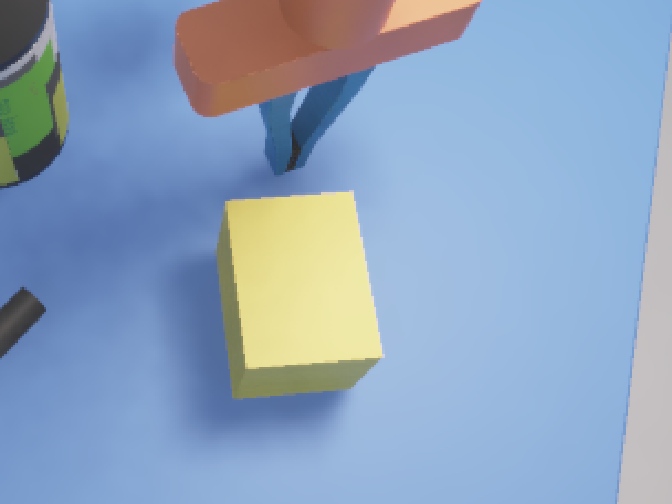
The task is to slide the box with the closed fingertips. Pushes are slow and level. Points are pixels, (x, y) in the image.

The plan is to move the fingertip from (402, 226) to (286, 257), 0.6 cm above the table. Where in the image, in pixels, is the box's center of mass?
(290, 298)

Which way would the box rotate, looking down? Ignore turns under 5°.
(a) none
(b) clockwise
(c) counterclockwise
c
